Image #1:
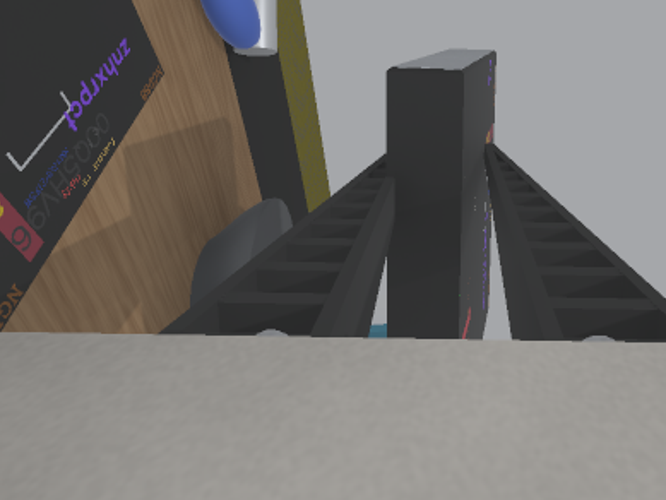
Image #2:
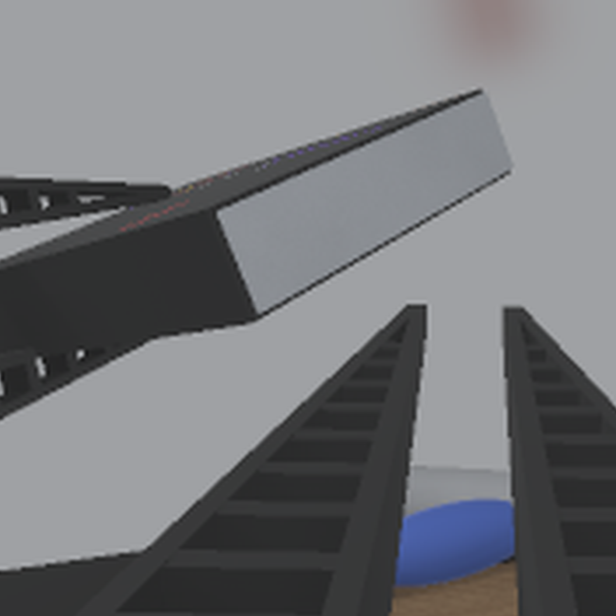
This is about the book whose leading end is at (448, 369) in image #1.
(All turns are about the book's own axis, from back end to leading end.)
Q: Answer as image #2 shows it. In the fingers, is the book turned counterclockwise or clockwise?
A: Counterclockwise

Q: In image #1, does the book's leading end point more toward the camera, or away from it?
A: Away

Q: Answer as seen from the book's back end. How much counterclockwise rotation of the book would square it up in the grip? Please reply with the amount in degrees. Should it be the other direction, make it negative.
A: 11

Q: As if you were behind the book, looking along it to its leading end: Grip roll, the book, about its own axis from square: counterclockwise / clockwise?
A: Clockwise

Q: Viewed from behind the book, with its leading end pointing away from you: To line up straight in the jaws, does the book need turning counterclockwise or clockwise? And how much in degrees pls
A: 11 deg counterclockwise
